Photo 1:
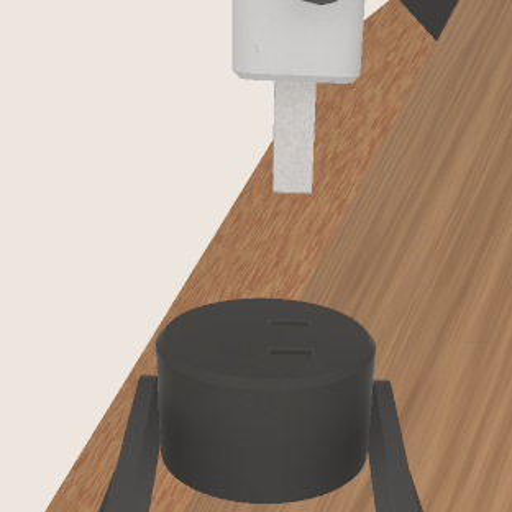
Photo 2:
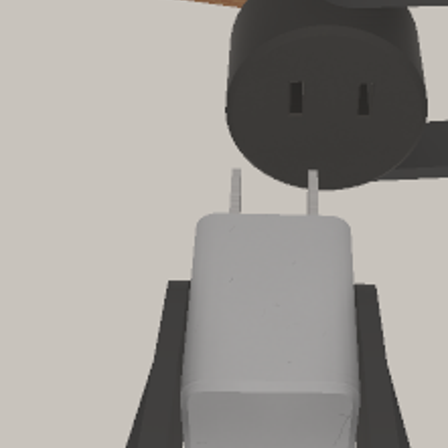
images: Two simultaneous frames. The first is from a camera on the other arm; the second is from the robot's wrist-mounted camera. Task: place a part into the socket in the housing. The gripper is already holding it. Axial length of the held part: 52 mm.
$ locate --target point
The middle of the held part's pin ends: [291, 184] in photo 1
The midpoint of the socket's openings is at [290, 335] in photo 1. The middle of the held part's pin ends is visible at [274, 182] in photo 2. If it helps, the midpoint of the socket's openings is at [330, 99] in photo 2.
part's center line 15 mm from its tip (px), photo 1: [294, 92]
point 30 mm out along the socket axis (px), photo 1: [295, 160]
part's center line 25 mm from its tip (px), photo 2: [272, 288]
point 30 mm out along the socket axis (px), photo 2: [335, 206]
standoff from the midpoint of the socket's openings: 24 mm
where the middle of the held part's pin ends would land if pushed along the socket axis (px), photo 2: [276, 99]
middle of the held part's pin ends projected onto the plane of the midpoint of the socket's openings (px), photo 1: [287, 314]

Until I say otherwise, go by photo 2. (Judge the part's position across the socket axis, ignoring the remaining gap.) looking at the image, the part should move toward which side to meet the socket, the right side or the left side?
the right side

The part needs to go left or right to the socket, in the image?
Right

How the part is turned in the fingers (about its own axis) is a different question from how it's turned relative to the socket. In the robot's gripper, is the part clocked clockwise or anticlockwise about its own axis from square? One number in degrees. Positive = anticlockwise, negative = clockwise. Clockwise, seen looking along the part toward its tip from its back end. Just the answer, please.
0

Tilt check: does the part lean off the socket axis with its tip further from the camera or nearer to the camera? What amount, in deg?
0°

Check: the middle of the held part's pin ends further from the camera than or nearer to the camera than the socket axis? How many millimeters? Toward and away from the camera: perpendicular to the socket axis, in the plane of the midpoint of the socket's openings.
0 mm
